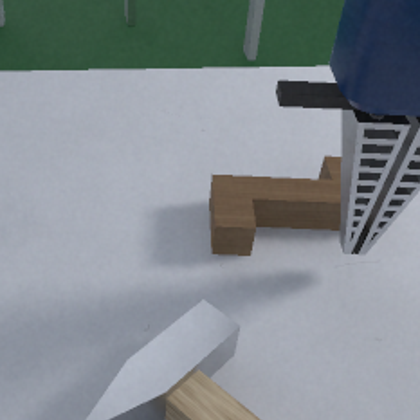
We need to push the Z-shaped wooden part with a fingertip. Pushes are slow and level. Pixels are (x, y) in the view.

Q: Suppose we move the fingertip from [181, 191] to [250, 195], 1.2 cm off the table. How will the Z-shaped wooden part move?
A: It slides along with almost no turn.

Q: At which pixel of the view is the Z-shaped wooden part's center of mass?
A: [289, 203]

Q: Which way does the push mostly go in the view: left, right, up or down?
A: right
